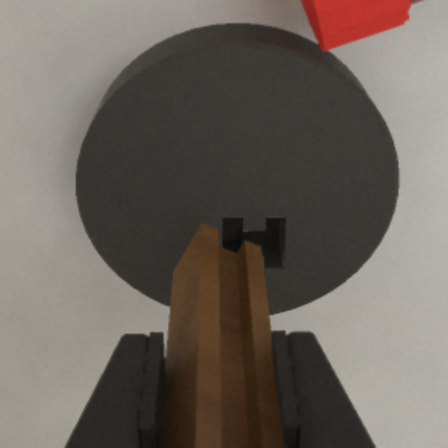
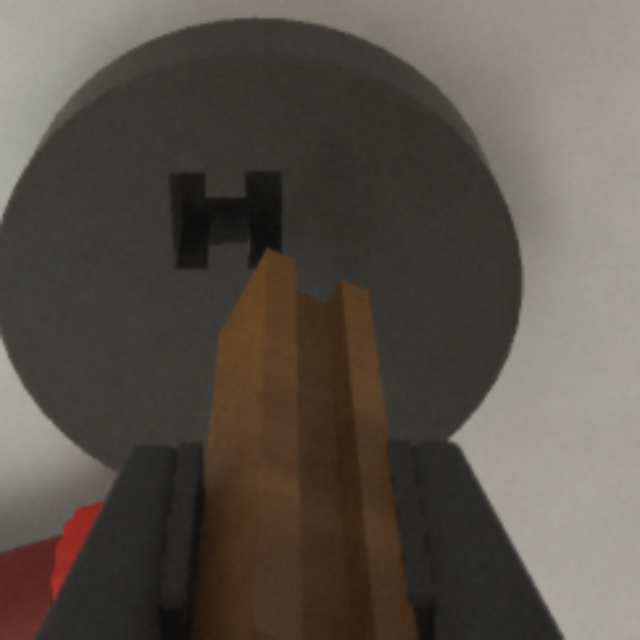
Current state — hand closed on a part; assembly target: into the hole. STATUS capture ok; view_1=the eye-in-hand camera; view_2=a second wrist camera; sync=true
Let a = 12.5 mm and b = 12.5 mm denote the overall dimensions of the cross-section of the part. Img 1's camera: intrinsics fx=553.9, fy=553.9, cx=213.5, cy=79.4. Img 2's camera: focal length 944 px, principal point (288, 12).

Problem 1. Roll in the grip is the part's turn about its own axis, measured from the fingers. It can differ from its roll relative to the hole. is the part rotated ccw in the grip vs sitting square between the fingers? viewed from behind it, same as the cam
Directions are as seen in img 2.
no
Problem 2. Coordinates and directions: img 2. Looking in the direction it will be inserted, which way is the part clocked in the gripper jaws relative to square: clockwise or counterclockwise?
Clockwise
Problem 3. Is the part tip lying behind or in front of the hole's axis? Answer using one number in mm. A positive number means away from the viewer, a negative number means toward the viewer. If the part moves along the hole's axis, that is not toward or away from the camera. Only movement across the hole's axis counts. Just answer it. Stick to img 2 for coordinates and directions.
5
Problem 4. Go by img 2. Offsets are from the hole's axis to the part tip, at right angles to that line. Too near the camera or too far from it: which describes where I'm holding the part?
Too far from it.
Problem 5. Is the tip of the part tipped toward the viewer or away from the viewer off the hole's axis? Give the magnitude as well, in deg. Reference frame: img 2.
0 degrees
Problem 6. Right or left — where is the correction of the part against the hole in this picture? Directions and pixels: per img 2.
Left
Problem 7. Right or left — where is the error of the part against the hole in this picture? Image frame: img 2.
Right
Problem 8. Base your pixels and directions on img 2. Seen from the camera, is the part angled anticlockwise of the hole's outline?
No
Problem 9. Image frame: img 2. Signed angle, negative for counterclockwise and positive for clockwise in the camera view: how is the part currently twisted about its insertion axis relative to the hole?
27°
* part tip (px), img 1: (216, 256)
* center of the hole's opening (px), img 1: (253, 244)
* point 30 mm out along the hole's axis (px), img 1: (266, 363)
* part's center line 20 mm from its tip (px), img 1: (217, 340)
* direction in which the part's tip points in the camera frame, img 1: [0.00, -0.38, 0.93]
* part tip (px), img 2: (293, 308)
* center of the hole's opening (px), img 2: (227, 221)
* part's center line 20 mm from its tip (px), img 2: (294, 440)
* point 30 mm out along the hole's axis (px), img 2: (207, 393)
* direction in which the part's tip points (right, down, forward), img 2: [0.00, -0.31, 0.95]
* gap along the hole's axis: 10 mm
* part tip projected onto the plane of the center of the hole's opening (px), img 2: (292, 258)
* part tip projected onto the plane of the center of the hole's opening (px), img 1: (216, 224)
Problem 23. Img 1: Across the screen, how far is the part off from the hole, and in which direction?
8 mm to the left
